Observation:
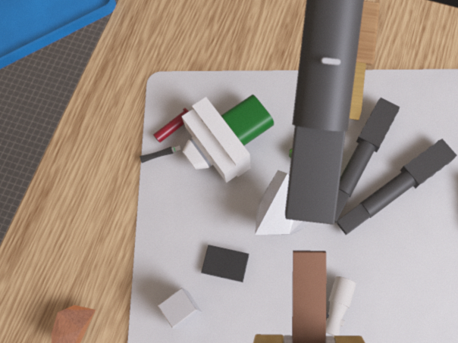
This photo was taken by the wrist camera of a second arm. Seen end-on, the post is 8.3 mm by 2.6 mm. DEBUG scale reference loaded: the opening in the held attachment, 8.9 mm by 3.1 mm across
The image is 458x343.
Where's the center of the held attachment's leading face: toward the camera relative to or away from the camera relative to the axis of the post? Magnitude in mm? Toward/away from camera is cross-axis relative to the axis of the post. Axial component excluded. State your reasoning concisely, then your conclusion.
Leading end at (308, 219), post at (309, 251)
Gap along the axis ≈ 7.9 mm
Pushed straight on, it lands at (308, 250)
Its miss has a component of 1.3 px away from the camera
Scale that way ≈ 0.81 px/mm
Offset = 1.3 / 0.81 = 1.6 mm
So: away, 1.6 mm

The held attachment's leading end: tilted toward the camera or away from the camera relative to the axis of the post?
away

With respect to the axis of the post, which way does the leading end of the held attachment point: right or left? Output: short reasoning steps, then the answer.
Leading end at (308, 219)
50 mm back along its center line: (332, 21)
If it were straight, that would be at (310, 23)
The difference has a component of 21.6 px right
At about 3.99 px/mm, that's 21.6 / 3.99 = 5.4 mm
Its back end leans asin(5.4 / 50) = 6° that way, so its leading end points left
So: left

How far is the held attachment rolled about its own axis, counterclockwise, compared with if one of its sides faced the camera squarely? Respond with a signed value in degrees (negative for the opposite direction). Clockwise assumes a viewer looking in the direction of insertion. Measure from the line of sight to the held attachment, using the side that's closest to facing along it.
5

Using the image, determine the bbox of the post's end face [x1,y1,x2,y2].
[292, 250, 326, 252]
